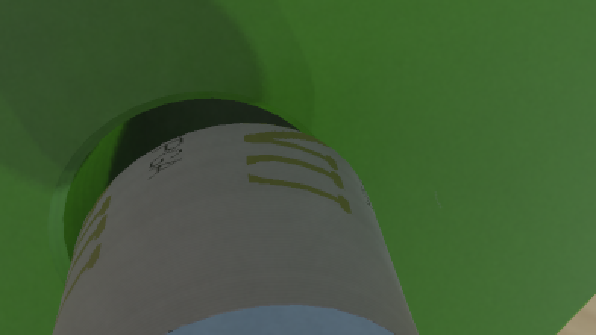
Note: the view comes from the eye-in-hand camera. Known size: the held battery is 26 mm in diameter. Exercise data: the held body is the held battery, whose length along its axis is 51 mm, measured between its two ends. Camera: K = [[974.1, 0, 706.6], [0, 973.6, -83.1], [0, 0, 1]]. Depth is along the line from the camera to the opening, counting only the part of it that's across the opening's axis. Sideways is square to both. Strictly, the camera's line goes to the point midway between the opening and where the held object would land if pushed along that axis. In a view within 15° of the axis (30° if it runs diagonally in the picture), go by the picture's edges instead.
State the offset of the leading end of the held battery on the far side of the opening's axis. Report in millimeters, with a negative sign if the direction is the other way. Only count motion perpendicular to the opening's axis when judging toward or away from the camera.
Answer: -5
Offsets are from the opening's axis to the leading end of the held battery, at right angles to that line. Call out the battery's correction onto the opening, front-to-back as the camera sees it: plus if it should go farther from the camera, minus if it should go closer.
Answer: +5 mm
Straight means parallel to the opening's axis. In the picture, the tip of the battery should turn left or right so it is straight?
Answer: right
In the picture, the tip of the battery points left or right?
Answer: left
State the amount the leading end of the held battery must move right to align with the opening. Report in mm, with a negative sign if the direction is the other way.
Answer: -4
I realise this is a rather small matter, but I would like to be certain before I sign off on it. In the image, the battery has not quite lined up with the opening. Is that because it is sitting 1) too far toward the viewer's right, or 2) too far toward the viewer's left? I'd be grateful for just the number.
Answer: 1
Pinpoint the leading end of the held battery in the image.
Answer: (232, 251)
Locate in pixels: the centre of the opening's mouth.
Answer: (201, 221)
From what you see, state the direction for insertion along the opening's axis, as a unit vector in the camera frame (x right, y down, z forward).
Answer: [-0.28, -0.13, 0.95]
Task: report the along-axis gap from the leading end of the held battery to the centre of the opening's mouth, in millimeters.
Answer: 15 mm
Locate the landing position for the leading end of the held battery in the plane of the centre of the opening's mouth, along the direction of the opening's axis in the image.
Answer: (256, 191)
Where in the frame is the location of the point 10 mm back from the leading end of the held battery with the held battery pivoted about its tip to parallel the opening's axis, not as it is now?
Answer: (211, 304)
